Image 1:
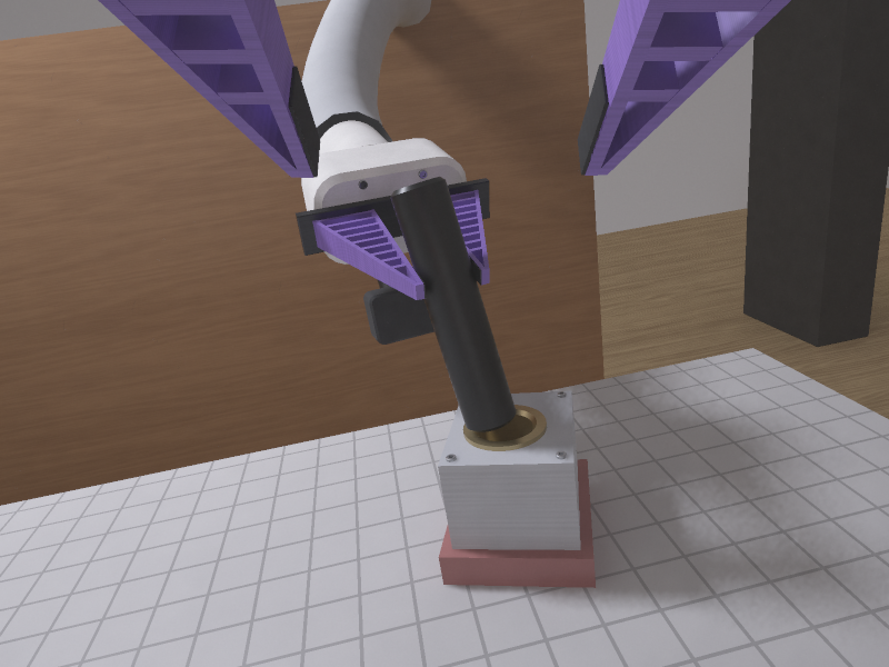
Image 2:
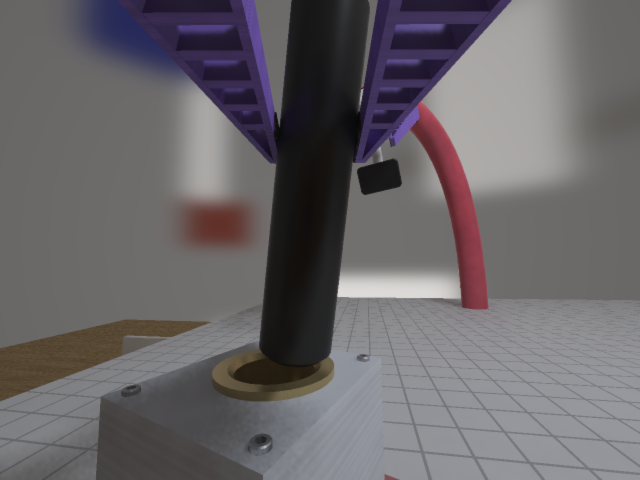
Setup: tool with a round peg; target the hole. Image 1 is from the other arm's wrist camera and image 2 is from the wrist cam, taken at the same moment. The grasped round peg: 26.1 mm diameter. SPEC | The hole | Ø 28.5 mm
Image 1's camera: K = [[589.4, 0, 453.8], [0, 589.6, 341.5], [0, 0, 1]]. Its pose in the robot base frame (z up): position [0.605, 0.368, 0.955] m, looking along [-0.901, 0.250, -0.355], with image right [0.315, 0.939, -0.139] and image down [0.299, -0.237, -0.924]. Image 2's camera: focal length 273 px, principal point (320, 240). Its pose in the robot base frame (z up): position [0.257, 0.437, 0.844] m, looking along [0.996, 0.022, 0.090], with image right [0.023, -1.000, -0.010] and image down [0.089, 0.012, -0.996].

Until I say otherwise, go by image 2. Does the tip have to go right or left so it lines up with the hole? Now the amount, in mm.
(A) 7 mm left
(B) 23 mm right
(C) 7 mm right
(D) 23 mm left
A
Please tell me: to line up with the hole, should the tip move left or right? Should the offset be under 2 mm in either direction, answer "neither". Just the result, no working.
Left
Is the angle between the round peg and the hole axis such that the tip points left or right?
Left
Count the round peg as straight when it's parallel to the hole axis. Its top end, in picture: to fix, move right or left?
left
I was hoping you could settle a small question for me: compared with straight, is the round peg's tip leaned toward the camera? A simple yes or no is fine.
No
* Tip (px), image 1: (492, 421)
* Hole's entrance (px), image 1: (504, 424)
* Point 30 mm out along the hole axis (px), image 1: (497, 370)
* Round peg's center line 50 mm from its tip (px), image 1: (462, 327)
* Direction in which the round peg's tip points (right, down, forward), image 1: [0.30, 0.92, 0.23]
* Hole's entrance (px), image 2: (275, 364)
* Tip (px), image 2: (295, 350)
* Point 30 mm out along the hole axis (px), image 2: (275, 280)
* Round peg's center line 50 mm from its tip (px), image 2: (309, 213)
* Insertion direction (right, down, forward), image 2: [0.01, 1.00, -0.09]
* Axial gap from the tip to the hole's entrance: 4 mm
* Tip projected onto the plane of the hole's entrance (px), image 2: (295, 363)
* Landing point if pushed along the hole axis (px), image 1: (493, 429)
